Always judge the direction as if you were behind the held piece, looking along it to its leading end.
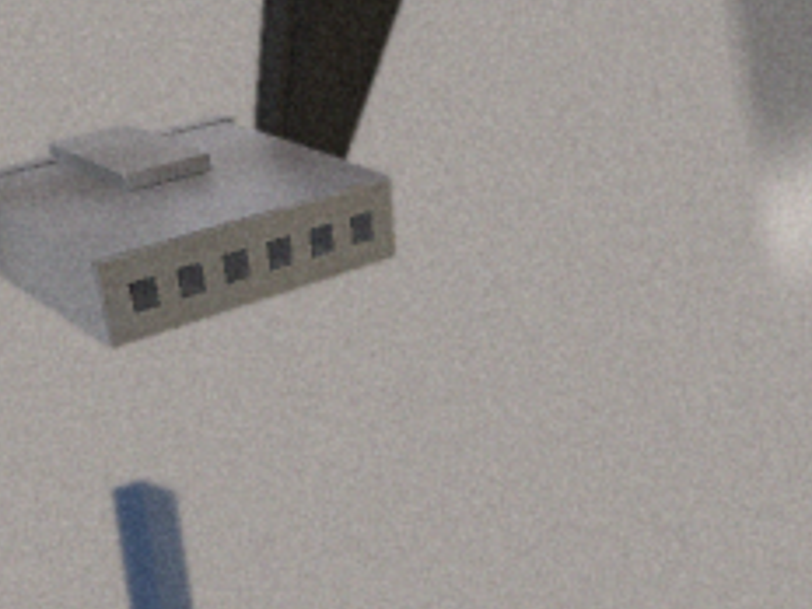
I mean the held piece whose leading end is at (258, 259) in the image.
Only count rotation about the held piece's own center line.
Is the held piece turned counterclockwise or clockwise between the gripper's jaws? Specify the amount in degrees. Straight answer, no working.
clockwise, 16°
